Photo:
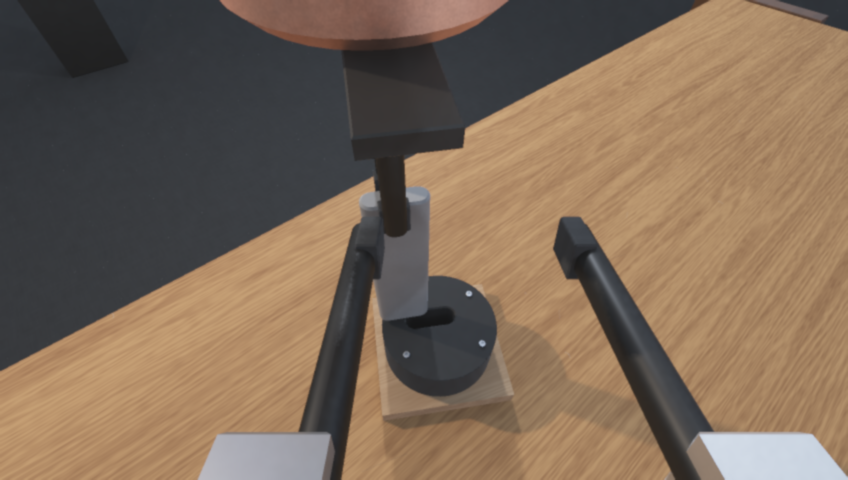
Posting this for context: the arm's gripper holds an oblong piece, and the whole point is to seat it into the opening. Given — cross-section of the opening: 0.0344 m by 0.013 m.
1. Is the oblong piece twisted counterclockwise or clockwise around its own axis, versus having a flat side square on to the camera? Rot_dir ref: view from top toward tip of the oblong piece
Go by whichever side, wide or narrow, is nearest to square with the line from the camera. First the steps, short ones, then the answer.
Across its tip, its midline runs from [381, 314] to [425, 307]
Square to the camera, that would run from [381, 313] to [425, 309]
So it's rolled about 4° counterclockwise
Answer: counterclockwise

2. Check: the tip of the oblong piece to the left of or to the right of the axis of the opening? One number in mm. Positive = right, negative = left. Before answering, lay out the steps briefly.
Tip at [403, 311], opening at [430, 317]
Gap along the axis ≈ 3.8 mm
Pushed straight in, it lands at [403, 313]
Its miss has a component of 26.5 px left
Scale that way ≈ 1.44 px/mm
Offset = 26.5 / 1.44 = 18.4 mm
Answer: -18.4

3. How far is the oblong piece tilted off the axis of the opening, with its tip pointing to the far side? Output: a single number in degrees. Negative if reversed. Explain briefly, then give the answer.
If it were straight, the oblong piece would be seen about 29° from end-on
It's seen about 27° from end-on
Its top leans 29 - 27 = 2° to the near side, so its tip points to the far side
Answer: 2

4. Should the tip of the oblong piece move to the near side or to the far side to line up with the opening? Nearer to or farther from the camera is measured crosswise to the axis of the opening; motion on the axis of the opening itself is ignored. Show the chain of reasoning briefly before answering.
Tip at [403, 311], opening at [430, 317]
Gap along the axis ≈ 3.8 mm
Pushed straight in, it lands at [403, 313]
Its miss has a component of 3.9 px to the far side
Scale that way ≈ 1.29 px/mm
Offset = 3.9 / 1.29 = 3.0 mm
Answer: near side

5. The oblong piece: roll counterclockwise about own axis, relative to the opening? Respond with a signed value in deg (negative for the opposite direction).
1

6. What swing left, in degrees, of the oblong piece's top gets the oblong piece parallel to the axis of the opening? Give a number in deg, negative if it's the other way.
0

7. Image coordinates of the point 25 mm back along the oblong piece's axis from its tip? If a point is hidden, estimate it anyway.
[402, 293]

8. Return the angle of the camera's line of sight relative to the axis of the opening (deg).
28

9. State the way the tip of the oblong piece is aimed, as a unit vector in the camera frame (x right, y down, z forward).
[0.00, 0.60, 0.80]

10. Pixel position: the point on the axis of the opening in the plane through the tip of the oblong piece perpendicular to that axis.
[430, 314]

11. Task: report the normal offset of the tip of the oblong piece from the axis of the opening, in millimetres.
18.6
